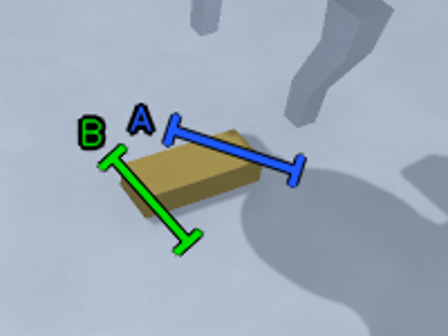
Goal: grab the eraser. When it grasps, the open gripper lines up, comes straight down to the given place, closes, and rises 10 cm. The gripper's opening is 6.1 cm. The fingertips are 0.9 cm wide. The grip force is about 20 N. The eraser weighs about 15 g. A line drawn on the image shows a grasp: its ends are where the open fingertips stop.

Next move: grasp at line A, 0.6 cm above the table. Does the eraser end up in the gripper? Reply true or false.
false
